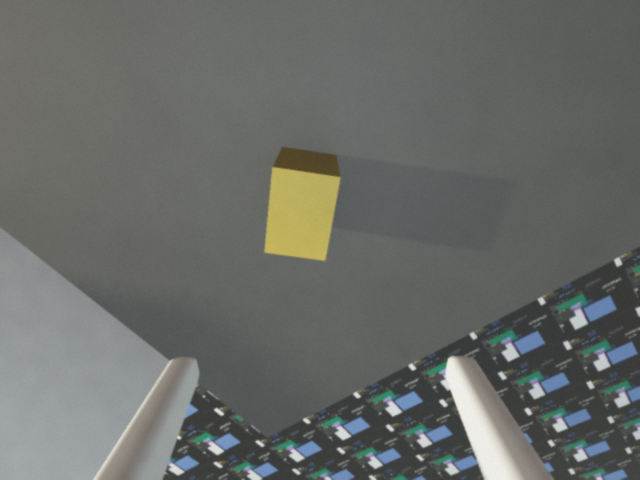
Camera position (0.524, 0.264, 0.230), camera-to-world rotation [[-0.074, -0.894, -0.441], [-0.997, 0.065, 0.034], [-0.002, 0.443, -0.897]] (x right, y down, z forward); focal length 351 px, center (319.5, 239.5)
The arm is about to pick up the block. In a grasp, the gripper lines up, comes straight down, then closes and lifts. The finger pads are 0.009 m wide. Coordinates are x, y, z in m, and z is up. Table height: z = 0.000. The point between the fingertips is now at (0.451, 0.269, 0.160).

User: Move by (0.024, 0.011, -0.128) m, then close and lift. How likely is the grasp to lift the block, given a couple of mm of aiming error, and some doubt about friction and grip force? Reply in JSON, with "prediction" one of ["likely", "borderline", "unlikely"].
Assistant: {"prediction": "likely"}

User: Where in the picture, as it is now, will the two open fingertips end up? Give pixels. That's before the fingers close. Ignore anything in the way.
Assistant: (239, 165) and (358, 164)

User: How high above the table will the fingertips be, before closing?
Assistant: 0.031 m
